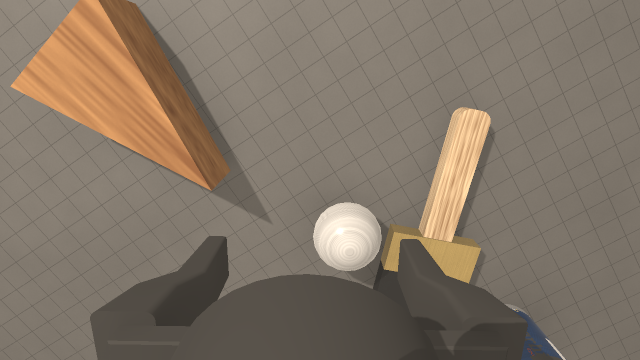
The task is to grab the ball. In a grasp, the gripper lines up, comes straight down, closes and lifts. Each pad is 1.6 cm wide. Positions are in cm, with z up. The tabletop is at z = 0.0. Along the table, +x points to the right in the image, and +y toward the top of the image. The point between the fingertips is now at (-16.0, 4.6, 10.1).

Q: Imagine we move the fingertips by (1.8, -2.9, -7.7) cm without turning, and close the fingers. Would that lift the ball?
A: Yes.
